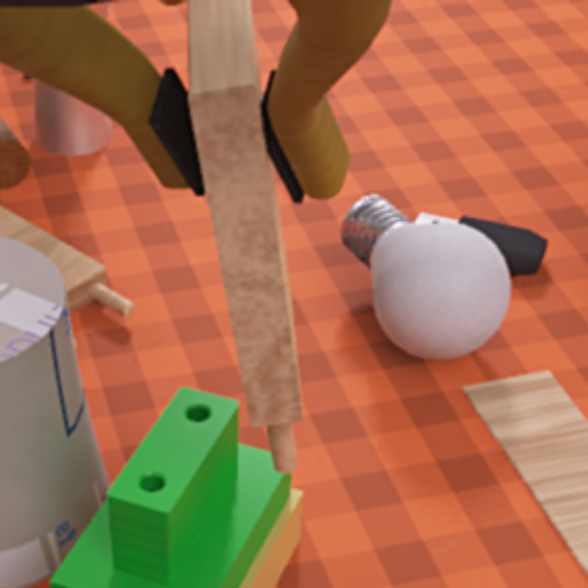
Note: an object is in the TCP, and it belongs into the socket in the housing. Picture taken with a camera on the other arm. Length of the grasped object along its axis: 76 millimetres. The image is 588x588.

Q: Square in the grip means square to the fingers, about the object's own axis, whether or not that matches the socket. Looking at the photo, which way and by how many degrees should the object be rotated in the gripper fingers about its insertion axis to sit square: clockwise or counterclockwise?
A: clockwise, 23.7°

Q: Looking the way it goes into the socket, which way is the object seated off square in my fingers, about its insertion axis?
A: Counterclockwise

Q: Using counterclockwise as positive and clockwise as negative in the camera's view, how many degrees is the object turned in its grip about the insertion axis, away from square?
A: +23.7°

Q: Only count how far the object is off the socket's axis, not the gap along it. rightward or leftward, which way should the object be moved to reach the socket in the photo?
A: leftward

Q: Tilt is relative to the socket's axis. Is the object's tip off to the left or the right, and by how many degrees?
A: The right, 8.9°

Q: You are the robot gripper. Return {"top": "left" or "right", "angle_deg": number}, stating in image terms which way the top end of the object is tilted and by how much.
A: {"top": "left", "angle_deg": 8.9}

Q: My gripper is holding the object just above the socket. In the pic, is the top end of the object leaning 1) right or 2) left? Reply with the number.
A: 2

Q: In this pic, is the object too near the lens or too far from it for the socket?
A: Too near

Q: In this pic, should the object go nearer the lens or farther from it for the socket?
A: Farther

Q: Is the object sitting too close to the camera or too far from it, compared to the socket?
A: Too close

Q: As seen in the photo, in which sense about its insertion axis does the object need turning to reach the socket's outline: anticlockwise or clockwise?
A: clockwise

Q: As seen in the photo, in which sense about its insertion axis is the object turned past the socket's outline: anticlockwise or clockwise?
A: anticlockwise

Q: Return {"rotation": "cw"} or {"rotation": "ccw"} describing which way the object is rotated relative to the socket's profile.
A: {"rotation": "ccw"}

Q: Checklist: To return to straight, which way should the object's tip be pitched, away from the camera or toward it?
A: The tip should be pitched 3.7° toward the camera.
